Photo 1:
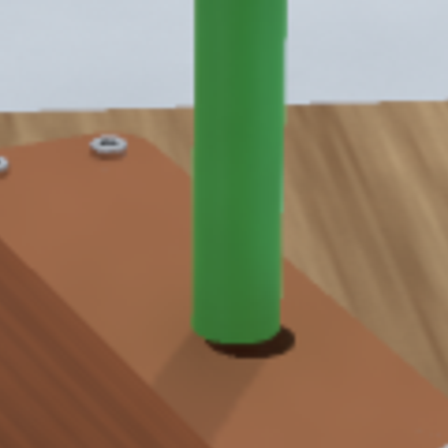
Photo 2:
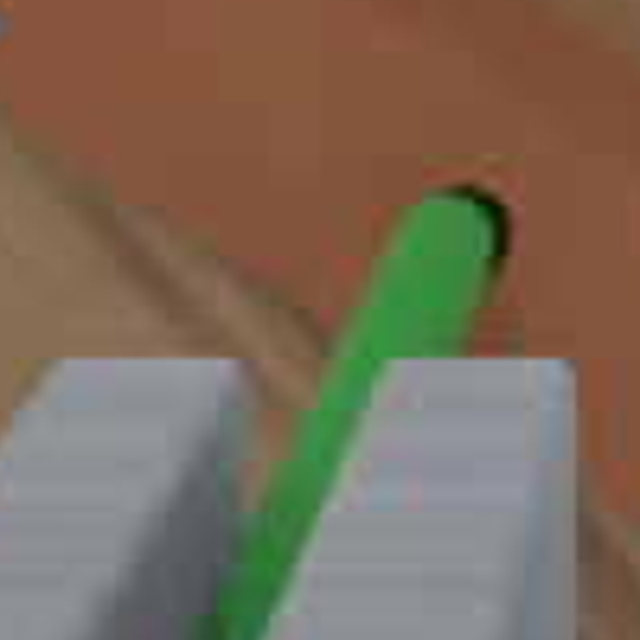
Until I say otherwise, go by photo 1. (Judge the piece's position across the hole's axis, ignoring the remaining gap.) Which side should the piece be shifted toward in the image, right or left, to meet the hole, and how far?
Right, 1 mm

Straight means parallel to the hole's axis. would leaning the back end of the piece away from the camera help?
no
